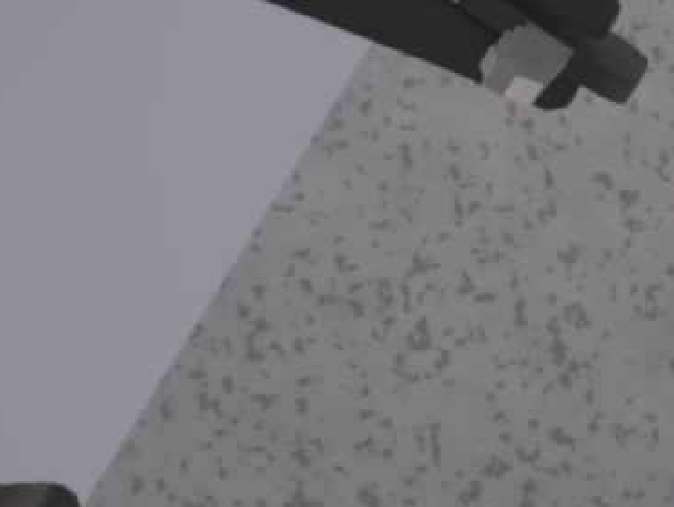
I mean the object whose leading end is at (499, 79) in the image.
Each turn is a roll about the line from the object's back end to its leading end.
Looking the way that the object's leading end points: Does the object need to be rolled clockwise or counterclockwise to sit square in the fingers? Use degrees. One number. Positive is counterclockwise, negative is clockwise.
-4
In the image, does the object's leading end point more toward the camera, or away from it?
Toward
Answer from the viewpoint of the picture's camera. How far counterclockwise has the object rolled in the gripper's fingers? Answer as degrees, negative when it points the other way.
-4
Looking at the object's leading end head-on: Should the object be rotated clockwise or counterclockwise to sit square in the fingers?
Counterclockwise
